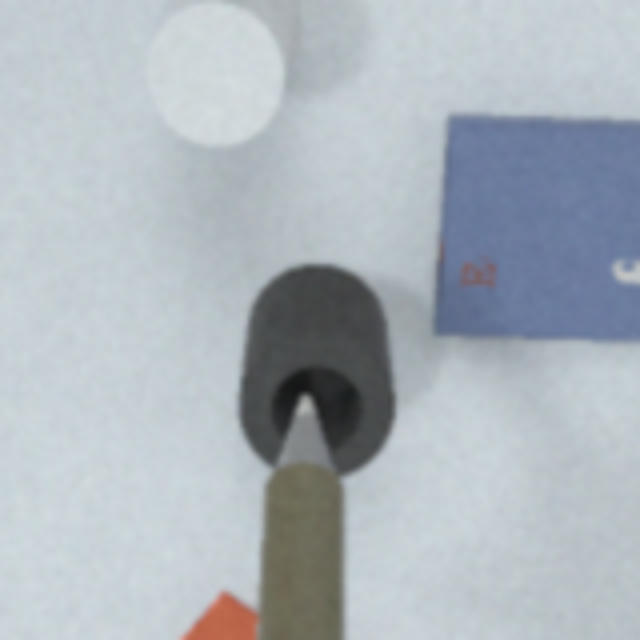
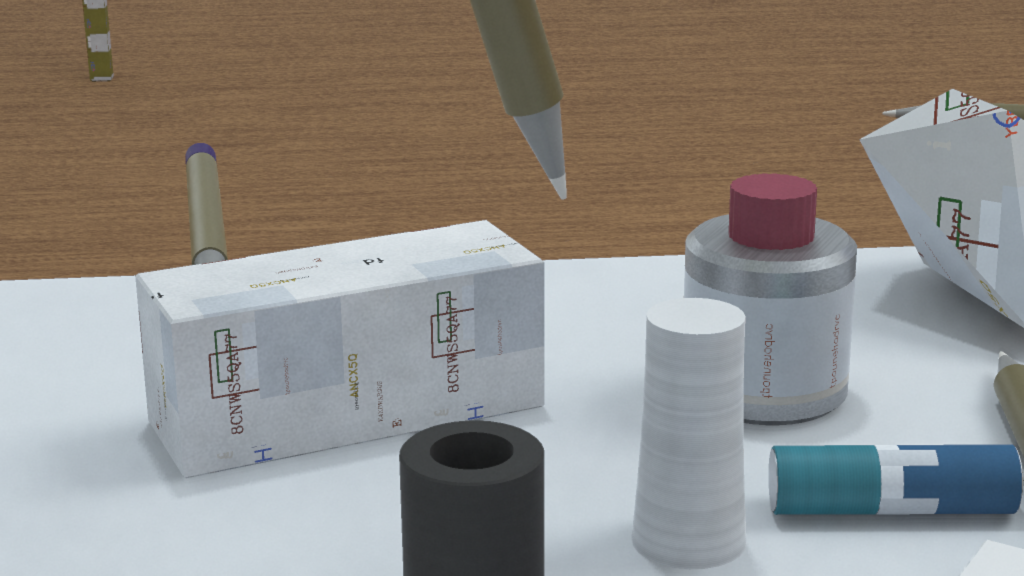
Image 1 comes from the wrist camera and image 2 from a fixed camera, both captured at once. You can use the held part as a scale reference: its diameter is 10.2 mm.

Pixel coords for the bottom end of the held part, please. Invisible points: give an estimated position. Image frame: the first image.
(306, 399)
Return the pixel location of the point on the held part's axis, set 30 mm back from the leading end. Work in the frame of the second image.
(514, 39)
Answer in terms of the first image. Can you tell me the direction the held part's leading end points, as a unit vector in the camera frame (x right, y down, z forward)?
[0.01, -0.75, 0.66]
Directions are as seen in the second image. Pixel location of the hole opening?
(471, 450)
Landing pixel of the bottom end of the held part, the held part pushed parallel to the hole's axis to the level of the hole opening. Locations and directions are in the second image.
(563, 427)
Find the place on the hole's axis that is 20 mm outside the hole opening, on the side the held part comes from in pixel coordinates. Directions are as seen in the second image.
(469, 345)
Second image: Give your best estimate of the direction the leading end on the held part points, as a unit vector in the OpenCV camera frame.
[0.28, 0.85, 0.45]
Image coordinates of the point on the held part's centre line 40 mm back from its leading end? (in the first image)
(301, 620)
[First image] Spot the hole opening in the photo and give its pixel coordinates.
(316, 410)
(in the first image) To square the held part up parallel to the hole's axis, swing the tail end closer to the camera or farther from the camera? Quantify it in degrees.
Closer, 17°
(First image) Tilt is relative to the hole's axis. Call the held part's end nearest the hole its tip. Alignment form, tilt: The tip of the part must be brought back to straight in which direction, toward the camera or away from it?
The tip must be brought back 17° away from the camera.
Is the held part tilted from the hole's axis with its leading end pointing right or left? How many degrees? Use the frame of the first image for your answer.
0°
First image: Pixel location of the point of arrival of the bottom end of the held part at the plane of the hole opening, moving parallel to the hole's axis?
(308, 296)
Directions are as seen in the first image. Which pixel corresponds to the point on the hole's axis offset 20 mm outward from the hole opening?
(316, 459)
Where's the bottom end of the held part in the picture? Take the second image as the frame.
(563, 197)
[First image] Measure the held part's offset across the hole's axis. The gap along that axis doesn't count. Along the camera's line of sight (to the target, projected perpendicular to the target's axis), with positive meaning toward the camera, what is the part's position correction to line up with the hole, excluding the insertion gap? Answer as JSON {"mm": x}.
{"mm": -19}
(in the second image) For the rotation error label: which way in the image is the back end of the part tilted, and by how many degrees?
Left, 16°
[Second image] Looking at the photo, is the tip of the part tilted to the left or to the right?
To the right.
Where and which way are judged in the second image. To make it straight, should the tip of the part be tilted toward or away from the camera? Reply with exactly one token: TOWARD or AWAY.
TOWARD
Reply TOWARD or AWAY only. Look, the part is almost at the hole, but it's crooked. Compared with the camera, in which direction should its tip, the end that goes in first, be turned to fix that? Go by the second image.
TOWARD
